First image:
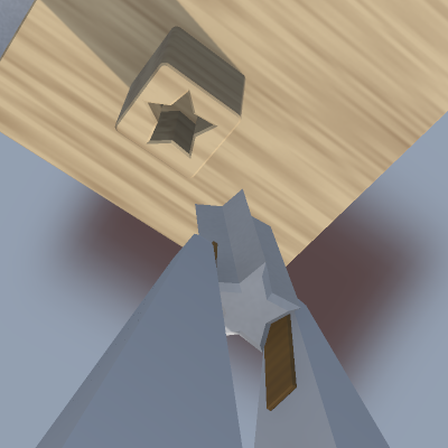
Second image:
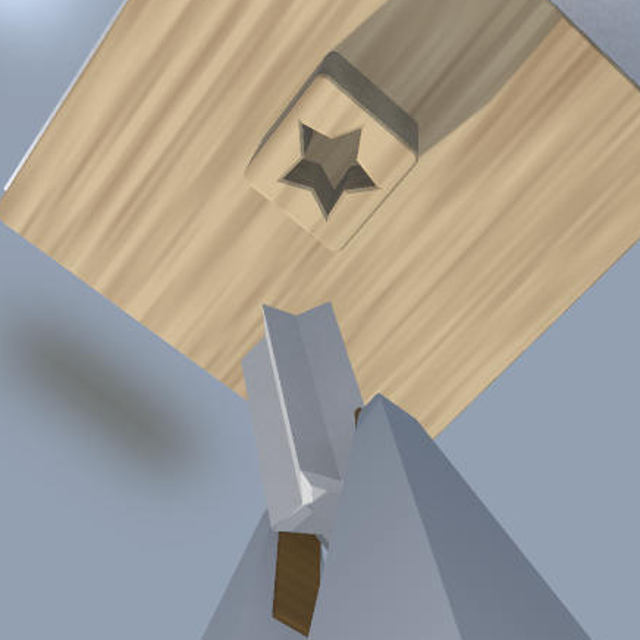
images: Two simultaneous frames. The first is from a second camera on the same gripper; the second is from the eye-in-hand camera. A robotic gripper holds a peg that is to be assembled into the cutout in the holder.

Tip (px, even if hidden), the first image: (228,225)
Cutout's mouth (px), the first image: (177,124)
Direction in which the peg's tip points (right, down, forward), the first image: [-0.09, -0.40, 0.91]
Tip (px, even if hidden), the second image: (293,338)
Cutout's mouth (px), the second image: (329,167)
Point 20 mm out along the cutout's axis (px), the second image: (317,212)
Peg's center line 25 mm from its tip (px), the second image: (329,477)
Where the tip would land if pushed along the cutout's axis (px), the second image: (316,250)
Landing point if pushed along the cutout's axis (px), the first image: (239,133)

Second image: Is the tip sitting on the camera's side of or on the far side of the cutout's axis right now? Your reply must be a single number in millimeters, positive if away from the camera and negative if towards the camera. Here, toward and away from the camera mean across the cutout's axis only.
11.7

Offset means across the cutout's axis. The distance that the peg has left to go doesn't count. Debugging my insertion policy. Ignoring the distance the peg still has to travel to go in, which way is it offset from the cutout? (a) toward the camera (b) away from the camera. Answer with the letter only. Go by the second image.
b

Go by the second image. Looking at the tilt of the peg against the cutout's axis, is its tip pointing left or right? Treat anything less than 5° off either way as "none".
Left

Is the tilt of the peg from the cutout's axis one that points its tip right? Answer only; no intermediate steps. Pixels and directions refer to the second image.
No

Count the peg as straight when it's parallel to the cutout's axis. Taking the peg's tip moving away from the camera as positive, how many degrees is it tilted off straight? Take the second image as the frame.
-5°

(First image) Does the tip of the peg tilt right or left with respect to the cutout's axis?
Left
